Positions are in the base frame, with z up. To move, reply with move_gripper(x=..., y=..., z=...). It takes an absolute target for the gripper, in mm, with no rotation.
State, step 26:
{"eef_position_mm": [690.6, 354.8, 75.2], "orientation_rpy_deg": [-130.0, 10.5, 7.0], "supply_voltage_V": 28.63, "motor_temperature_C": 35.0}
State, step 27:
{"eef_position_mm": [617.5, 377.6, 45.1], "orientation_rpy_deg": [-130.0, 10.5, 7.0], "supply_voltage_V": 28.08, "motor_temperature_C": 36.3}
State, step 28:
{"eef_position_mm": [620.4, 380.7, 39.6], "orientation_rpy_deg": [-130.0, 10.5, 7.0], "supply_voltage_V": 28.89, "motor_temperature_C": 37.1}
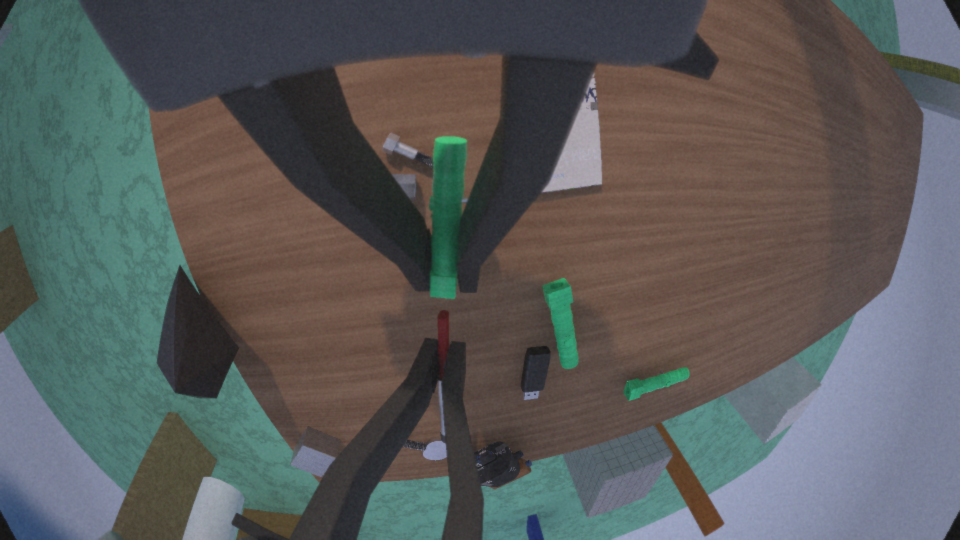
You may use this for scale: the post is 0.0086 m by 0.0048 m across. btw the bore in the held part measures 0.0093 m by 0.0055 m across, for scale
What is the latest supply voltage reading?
28.89 V
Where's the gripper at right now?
[620.4, 380.7, 39.6]
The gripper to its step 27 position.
move_gripper(x=617.5, y=377.6, z=45.1)
